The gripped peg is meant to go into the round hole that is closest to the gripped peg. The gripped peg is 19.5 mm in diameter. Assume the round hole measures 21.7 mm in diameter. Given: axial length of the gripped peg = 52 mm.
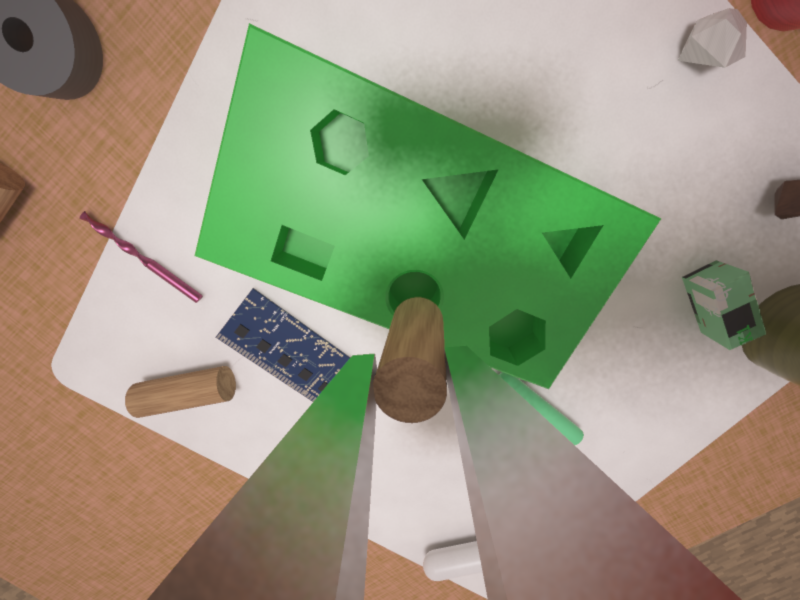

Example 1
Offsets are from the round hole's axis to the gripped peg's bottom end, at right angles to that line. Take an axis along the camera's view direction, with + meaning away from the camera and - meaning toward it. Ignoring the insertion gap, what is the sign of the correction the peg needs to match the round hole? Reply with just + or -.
-
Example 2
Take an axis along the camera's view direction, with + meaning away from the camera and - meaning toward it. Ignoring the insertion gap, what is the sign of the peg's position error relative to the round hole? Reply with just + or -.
+
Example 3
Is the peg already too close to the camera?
No
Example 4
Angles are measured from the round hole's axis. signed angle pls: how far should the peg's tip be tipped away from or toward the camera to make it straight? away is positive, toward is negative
-5°
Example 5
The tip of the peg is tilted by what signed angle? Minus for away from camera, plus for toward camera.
-5°
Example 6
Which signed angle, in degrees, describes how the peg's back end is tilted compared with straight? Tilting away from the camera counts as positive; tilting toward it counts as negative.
-5°
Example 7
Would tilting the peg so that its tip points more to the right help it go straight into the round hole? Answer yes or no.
no
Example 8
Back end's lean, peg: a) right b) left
b
